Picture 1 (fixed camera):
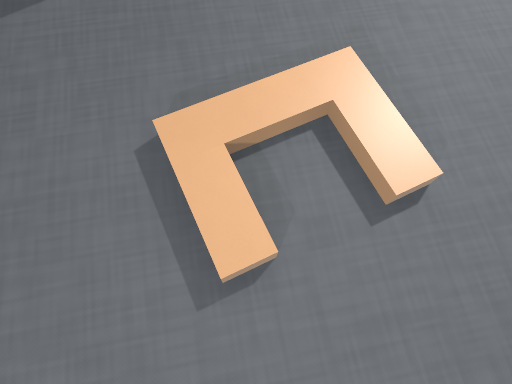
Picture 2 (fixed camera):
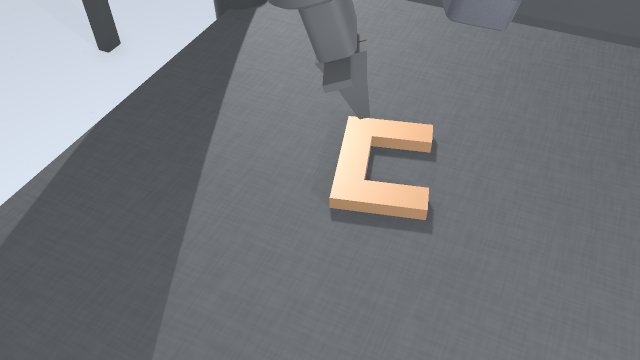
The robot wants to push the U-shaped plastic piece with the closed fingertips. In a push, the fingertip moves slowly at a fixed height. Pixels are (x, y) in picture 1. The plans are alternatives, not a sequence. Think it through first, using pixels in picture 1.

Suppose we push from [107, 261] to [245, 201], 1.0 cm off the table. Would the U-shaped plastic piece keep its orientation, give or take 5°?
Center of mass: [286, 140]
Looking along the push, its line passes 2.4 cm right of the center of mass.
Pushing on the right turns it counterclockwise.
Answer: No

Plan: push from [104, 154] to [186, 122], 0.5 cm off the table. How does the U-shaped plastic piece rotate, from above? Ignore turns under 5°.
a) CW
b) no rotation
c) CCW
Center of mass: [286, 140]
Looking along the push, its line passes 3.6 cm left of the center of mass.
Pushing on the left turns it clockwise.
Answer: a

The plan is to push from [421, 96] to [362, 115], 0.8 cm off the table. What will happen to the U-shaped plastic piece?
Center of mass: [286, 140]
The line of the push goes through the center of mass.
That leaves almost no lever to turn it.
Answer: It slides along with almost no turn.

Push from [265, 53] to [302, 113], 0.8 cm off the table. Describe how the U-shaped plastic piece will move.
Center of mass: [286, 140]
Looking along the push, its line passes 1.7 cm left of the center of mass.
Pushing on the left turns it clockwise.
Answer: It slides, and turns clockwise by about 10° (seen from above).

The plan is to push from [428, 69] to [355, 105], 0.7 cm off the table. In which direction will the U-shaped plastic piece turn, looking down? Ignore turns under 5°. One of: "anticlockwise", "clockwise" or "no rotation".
Center of mass: [286, 140]
Looking along the push, its line passes 0.1 cm right of the center of mass.
That leaves almost no lever to turn it.
Answer: no rotation

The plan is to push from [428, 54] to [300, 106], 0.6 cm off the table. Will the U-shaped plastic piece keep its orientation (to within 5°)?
Center of mass: [286, 140]
Looking along the push, its line passes 1.7 cm right of the center of mass.
Pushing on the right turns it counterclockwise.
Answer: No

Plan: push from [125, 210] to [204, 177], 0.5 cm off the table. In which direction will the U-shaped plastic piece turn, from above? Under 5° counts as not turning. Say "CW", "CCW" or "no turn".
Center of mass: [286, 140]
Looking along the push, its line passes 0.1 cm right of the center of mass.
That leaves almost no lever to turn it.
Answer: no turn
